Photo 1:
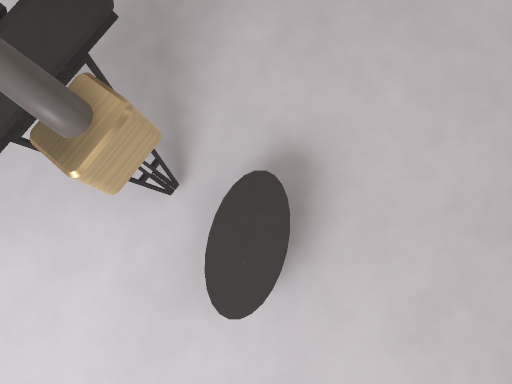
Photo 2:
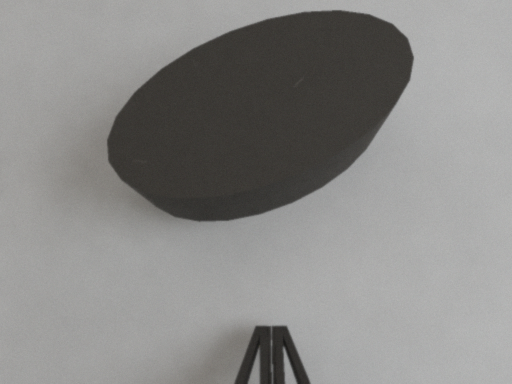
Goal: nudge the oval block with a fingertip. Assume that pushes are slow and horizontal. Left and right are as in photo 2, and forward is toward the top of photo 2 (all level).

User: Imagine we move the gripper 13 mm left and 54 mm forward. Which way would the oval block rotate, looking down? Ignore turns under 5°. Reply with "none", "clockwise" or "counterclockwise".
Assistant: clockwise

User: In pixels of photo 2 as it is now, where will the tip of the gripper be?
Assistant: (233, 175)

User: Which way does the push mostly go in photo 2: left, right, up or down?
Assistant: up

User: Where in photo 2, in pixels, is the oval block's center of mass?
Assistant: (263, 123)

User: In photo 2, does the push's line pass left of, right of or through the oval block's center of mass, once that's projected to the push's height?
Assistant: Left of it
